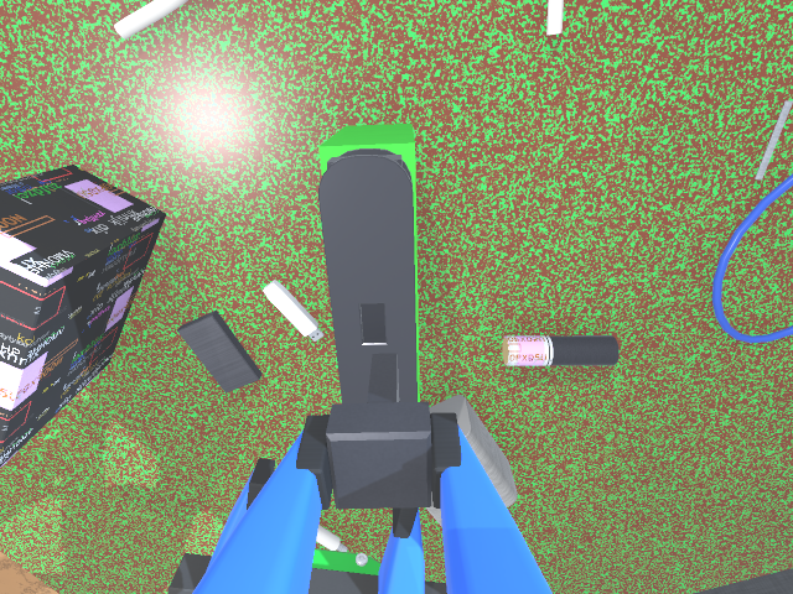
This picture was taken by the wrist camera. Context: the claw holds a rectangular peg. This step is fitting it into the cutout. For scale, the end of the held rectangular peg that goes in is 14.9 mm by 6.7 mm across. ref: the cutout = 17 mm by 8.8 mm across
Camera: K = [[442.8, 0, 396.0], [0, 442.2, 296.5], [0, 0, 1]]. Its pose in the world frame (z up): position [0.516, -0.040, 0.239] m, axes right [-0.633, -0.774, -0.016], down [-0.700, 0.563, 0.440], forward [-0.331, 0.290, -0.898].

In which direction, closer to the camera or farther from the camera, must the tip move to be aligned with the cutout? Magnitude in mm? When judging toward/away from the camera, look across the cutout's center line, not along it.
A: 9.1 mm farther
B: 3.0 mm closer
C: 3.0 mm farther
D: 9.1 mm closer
A

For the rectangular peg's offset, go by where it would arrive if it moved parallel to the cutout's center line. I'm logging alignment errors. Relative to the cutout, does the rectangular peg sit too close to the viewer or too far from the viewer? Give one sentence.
It sits too close to the viewer.

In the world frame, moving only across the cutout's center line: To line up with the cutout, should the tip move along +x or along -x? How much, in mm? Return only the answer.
-x, 2.4 mm

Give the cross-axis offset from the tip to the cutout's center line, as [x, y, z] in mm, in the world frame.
[-2.4, 10.5, 0.0]

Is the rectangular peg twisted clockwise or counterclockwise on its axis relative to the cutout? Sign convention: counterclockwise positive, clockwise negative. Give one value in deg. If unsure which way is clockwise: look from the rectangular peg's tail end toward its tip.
0

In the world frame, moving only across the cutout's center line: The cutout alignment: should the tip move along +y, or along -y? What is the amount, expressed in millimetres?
+y, 10.5 mm

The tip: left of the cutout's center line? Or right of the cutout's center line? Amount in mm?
Right, 5.7 mm

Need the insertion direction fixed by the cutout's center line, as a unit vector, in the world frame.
[0.00, 0.00, -1.00]
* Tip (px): (386, 376)
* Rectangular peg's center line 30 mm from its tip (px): (381, 457)
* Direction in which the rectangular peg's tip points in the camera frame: [0.01, -0.42, 0.91]
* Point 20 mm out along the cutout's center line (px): (369, 354)
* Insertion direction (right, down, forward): [0.02, -0.44, 0.90]
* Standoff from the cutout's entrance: 43.9 mm
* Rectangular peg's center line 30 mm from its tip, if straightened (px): (381, 460)
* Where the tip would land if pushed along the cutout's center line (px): (390, 304)
